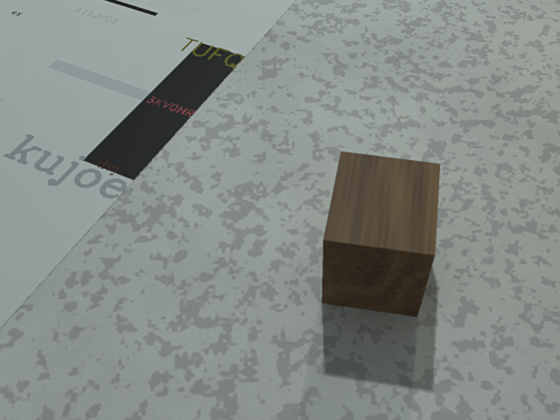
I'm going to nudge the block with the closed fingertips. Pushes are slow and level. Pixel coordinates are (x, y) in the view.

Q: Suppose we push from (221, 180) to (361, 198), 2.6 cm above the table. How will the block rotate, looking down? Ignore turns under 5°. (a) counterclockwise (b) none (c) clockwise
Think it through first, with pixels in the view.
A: In the view, it goes mostly right.
The center of mass is at (379, 235). Projected to the push's height, it's at (382, 213).
The push's line passes above the center of mass.
Pushing right, above the center of mass, turns it clockwise.
Answer: c
